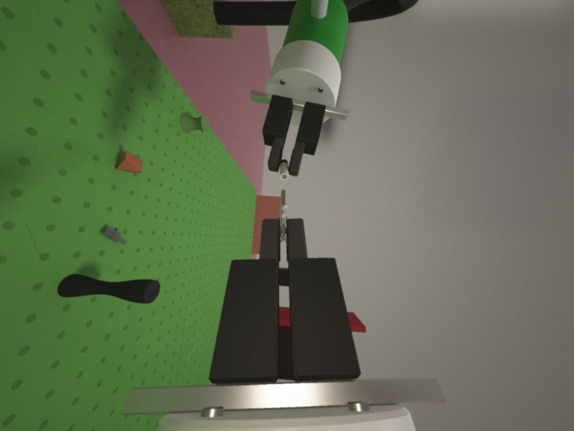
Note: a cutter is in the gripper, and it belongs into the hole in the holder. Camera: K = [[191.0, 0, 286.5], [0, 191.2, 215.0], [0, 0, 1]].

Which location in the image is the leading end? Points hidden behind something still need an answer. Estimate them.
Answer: (283,192)

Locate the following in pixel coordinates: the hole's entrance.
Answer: (284,176)

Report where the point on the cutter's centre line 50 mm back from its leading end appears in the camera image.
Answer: (283,223)

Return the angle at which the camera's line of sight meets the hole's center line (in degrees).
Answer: 36°

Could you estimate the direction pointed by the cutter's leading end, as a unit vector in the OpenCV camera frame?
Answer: [-0.01, -0.47, 0.88]

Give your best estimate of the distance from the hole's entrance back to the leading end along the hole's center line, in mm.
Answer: 20 mm

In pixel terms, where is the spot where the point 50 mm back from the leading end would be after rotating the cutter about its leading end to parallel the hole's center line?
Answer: (284,244)

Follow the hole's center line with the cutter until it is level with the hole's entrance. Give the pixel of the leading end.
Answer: (283,177)

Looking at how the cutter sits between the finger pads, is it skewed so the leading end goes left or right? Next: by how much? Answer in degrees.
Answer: right, 1°

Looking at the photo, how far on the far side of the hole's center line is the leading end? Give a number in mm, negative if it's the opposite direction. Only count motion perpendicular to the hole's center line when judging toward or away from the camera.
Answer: 0

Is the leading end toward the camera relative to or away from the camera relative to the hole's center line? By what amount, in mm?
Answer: 0 mm

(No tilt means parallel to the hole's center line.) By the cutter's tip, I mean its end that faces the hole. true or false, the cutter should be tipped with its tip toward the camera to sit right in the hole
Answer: true
